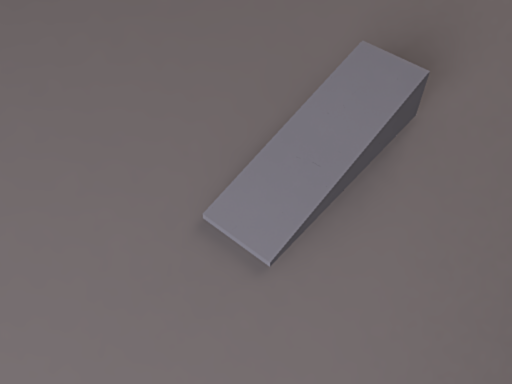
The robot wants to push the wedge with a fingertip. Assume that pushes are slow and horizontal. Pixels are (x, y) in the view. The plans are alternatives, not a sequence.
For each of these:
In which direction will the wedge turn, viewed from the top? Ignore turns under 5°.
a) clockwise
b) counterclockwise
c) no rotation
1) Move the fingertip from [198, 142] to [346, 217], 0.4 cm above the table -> b
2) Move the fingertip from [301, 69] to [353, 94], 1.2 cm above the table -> a
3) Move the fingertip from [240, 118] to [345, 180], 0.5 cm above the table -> b
